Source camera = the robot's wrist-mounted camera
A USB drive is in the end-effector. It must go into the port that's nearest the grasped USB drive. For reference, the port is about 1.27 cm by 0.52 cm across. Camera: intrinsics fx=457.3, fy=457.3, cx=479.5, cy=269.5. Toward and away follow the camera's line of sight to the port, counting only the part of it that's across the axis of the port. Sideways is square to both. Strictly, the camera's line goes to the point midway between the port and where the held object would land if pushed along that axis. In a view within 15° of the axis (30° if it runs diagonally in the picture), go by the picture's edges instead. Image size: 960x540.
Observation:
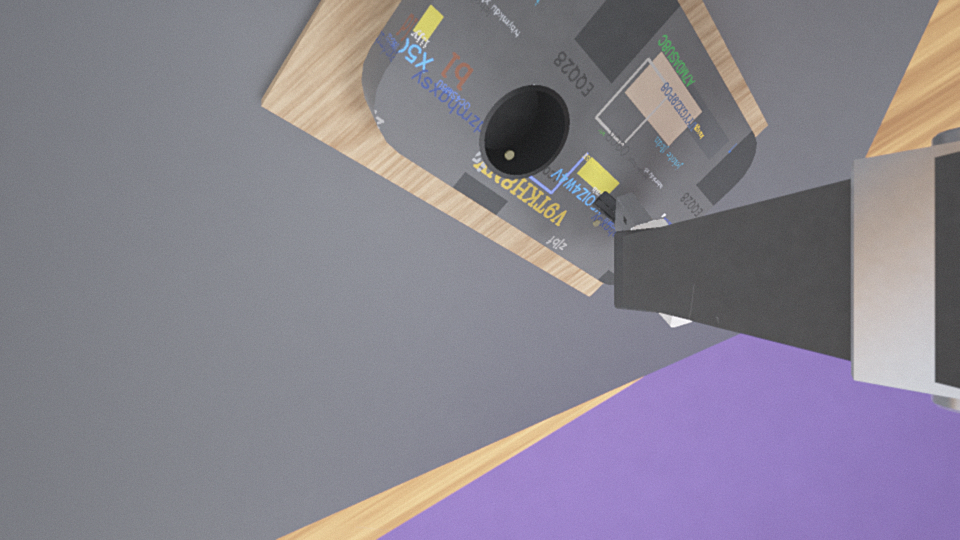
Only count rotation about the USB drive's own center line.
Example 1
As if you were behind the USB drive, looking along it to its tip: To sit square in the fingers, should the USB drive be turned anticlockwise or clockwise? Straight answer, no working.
Clockwise

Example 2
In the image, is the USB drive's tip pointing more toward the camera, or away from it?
Away

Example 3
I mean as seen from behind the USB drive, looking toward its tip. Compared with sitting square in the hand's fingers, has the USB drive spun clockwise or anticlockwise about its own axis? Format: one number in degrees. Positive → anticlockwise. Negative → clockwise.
31

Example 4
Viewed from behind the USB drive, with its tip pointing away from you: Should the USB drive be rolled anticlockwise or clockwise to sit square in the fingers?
Clockwise

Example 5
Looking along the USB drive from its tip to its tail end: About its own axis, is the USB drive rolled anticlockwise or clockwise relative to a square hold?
Clockwise
